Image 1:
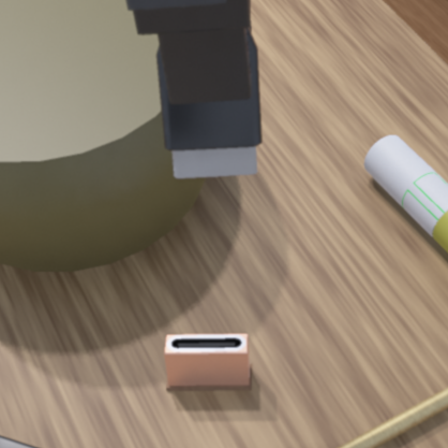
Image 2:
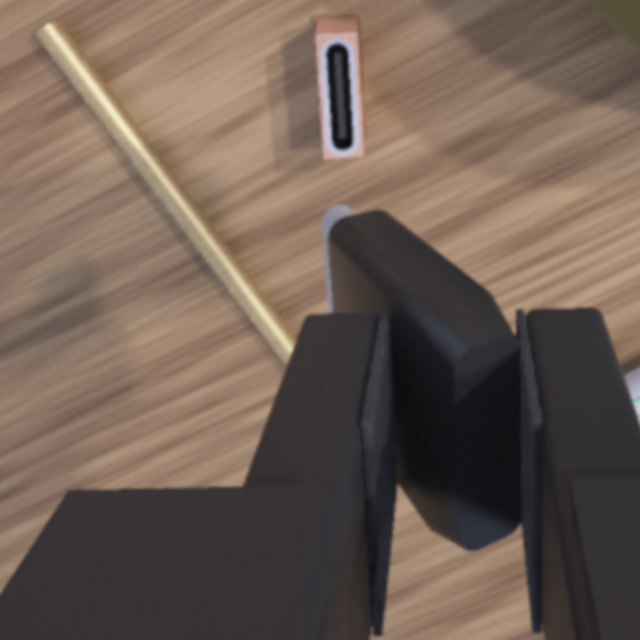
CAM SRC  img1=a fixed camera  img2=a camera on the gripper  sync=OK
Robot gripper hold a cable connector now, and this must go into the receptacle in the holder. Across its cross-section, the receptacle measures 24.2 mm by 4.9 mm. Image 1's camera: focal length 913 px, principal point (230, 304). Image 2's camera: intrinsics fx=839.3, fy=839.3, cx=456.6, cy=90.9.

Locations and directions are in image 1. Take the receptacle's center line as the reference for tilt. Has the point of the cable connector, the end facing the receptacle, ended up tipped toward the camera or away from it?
Toward the camera
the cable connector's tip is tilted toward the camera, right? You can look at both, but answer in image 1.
yes
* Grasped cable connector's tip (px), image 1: (215, 174)
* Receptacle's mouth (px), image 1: (206, 343)
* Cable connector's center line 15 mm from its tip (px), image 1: (212, 121)
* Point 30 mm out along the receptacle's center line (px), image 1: (199, 278)
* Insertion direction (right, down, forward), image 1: [0.05, 0.71, 0.70]
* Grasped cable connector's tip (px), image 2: (341, 284)
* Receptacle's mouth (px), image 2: (340, 97)
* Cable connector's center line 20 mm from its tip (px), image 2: (403, 351)
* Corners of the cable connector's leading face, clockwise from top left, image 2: (320, 209), (351, 202), (361, 354), (332, 363)
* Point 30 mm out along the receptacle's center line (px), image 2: (338, 142)
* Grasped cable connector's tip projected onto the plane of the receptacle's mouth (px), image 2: (344, 130)
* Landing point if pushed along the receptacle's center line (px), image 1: (228, 341)
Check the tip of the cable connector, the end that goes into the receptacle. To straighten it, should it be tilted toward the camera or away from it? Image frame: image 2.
Toward the camera
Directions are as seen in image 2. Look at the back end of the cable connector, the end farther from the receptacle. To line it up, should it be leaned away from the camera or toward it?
Away
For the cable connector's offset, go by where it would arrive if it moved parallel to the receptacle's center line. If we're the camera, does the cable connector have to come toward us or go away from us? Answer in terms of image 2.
toward us
